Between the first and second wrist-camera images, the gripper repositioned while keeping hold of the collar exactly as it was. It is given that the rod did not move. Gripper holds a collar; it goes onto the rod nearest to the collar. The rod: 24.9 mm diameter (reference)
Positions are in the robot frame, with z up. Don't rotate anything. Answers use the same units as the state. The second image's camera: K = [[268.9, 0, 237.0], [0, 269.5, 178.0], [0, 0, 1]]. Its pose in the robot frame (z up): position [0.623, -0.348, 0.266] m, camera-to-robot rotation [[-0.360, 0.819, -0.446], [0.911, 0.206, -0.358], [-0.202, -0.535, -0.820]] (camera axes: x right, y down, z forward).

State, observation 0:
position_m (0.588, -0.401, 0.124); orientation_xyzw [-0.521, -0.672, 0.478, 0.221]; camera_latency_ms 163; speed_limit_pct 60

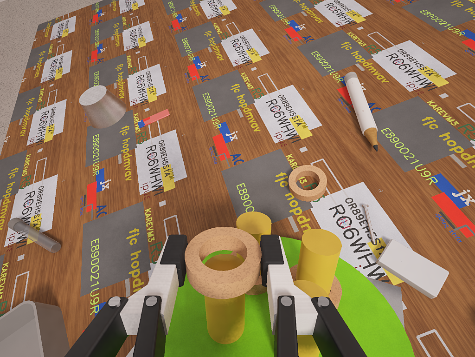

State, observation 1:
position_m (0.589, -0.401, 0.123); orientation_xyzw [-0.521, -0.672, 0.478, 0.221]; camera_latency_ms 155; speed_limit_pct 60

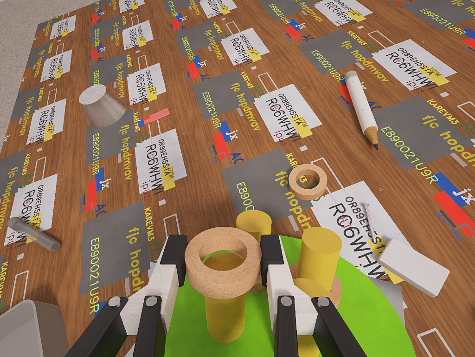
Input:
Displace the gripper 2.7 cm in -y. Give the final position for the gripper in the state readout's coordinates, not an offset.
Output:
(0.589, -0.428, 0.123)

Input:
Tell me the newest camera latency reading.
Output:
155 ms
